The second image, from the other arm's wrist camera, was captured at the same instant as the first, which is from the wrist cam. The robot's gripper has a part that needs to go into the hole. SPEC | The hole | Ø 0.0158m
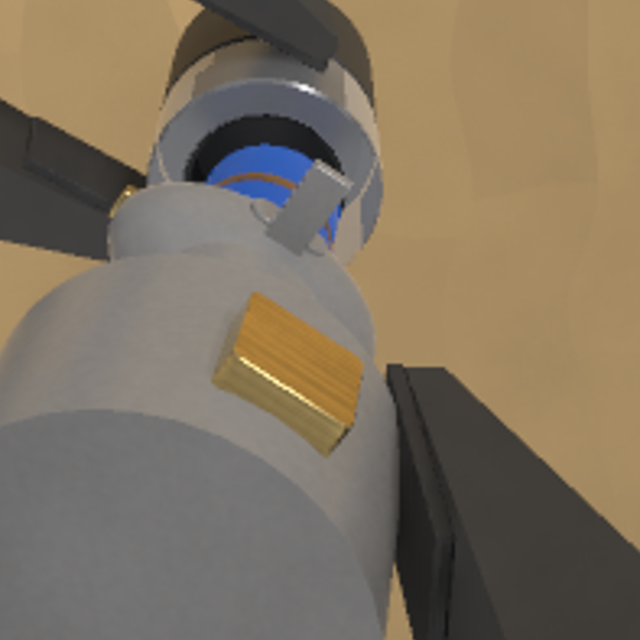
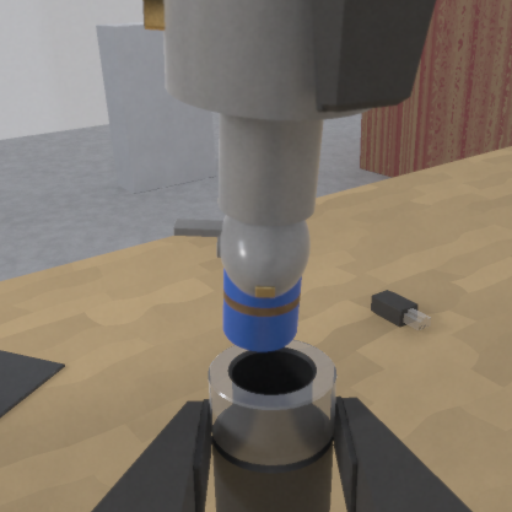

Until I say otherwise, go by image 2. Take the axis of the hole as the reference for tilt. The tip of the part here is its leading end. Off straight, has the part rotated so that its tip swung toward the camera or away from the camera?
Away from the camera
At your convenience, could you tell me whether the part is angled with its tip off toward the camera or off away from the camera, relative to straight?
Away
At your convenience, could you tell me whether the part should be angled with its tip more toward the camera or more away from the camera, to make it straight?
Toward
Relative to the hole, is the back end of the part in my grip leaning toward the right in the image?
Yes
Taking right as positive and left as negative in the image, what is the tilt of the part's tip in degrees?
-3°
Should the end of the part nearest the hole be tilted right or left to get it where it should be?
right
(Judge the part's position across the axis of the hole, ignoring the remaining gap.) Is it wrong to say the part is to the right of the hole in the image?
Yes
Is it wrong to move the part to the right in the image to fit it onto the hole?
No
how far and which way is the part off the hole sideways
2 mm left
